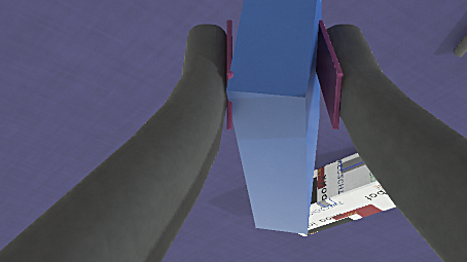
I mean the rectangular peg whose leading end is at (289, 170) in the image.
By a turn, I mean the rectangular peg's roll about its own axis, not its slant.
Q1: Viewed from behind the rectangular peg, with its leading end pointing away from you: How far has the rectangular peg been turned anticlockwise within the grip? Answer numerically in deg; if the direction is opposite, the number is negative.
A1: -10
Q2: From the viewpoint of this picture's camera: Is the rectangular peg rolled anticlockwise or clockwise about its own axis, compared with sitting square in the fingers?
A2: clockwise
